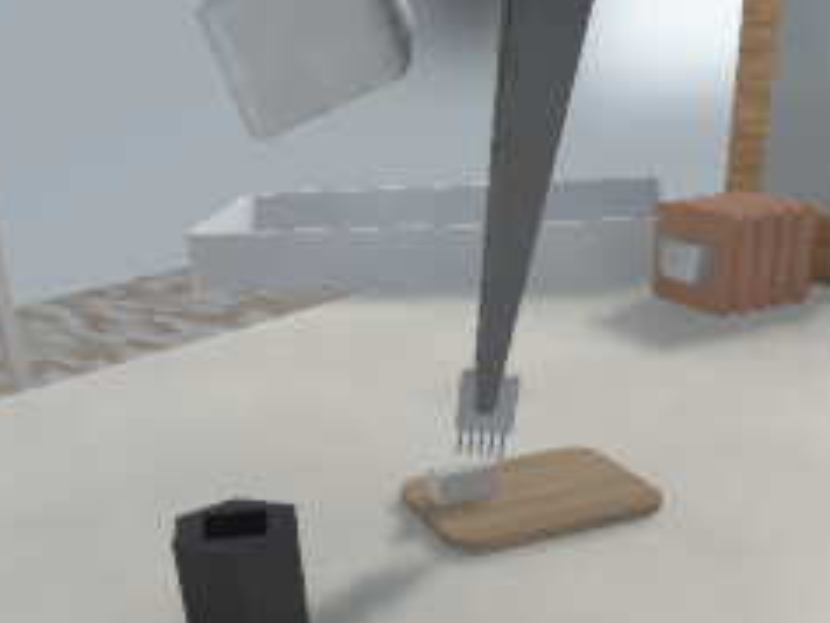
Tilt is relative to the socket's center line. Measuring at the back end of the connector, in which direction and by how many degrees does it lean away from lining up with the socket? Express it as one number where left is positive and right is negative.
-9°
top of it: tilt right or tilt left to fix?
left
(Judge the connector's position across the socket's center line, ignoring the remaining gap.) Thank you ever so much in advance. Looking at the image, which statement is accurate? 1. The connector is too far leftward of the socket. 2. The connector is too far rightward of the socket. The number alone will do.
2
